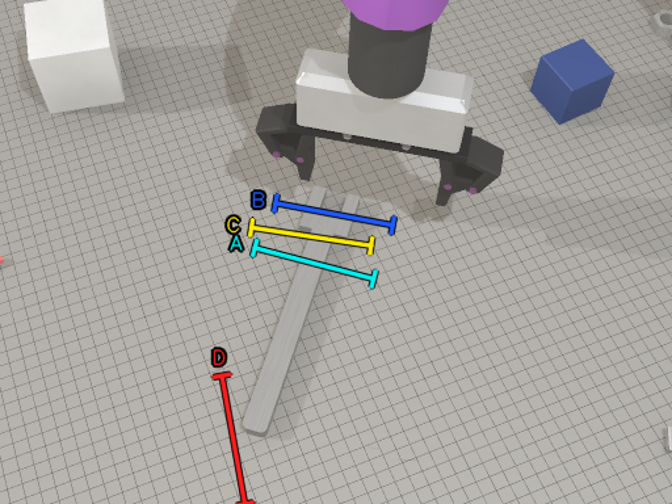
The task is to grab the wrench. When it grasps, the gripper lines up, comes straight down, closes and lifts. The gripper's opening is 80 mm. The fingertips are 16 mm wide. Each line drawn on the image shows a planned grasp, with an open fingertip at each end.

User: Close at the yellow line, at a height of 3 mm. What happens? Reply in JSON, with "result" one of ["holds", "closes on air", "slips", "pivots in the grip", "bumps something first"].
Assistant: {"result": "holds"}
